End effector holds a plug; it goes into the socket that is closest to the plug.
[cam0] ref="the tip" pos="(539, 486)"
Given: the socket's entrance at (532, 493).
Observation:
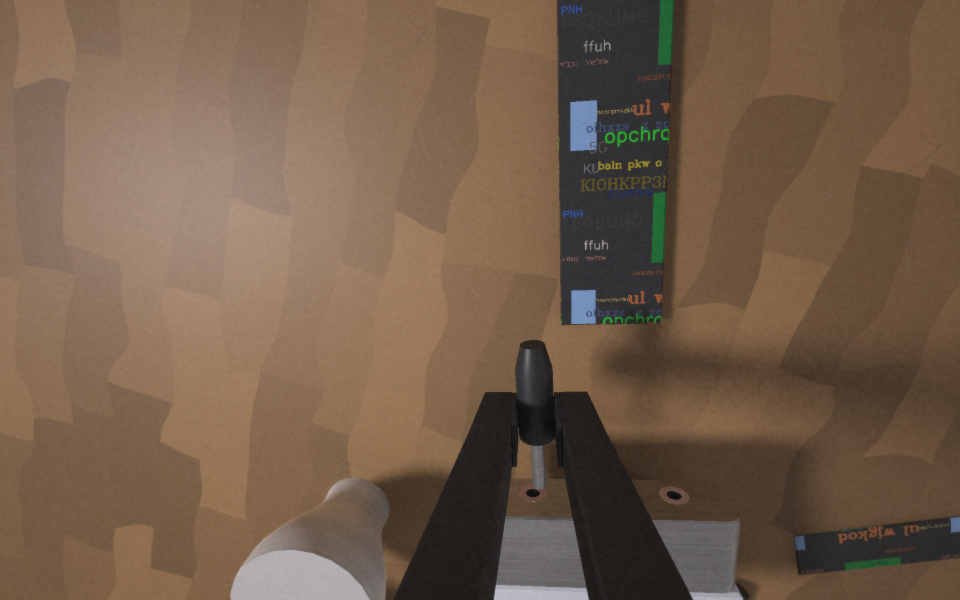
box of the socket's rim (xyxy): [525, 488, 539, 497]
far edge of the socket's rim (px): (532, 488)
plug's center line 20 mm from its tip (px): (536, 429)
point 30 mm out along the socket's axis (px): (530, 407)
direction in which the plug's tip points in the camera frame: [0.08, 0.95, 0.29]
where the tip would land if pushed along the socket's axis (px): (540, 504)
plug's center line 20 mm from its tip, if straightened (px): (538, 427)

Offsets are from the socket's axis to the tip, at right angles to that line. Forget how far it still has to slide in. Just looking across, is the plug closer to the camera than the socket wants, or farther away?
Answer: closer

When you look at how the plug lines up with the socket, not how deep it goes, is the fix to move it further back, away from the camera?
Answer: Yes

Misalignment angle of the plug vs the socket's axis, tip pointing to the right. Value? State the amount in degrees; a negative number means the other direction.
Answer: 1

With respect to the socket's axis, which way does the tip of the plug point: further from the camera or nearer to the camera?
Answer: further

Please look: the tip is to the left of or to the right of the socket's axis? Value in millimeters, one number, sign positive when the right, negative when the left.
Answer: 2

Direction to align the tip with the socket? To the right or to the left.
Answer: left
